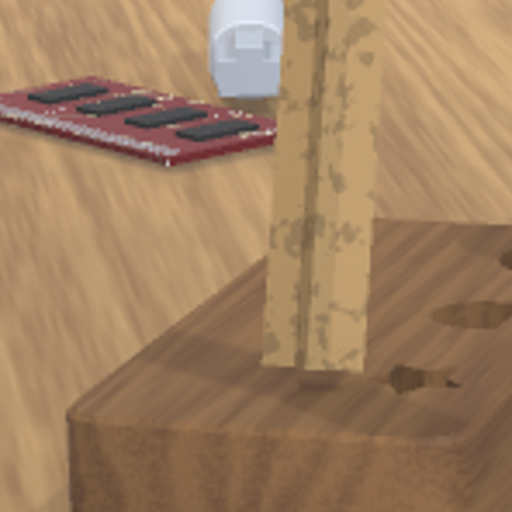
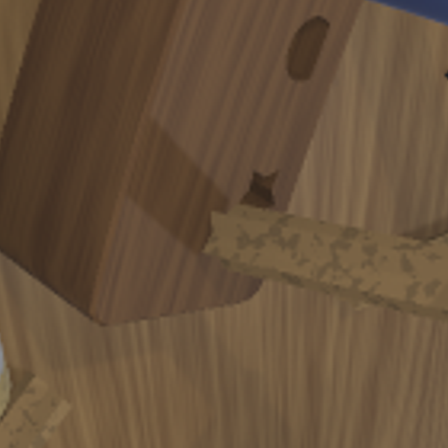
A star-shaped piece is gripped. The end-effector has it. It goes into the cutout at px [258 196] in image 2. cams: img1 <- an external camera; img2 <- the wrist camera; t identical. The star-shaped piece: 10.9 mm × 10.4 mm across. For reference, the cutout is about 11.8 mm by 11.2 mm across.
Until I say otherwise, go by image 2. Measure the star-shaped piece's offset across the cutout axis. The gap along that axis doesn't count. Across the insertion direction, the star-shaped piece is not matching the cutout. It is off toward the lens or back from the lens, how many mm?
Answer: Toward the lens, 6.9 mm.
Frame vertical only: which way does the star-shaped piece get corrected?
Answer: Toward the top
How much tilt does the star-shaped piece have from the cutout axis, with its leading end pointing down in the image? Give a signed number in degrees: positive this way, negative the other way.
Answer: +14
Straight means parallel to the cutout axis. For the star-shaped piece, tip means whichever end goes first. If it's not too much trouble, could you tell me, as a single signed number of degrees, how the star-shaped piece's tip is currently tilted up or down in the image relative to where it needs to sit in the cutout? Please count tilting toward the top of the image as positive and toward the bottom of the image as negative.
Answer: -14°
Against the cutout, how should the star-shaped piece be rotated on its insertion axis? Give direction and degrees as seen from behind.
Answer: Clockwise 9°
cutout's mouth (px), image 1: x=414, y=378
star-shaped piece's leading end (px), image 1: x=314, y=367
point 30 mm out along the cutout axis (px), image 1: x=407, y=105
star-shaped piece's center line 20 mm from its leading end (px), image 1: x=326, y=180
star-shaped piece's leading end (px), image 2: x=223, y=234
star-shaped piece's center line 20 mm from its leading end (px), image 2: x=324, y=257
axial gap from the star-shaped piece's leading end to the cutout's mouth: 2.2 mm
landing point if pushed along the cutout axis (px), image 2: x=214, y=229
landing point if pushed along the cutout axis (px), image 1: x=315, y=387
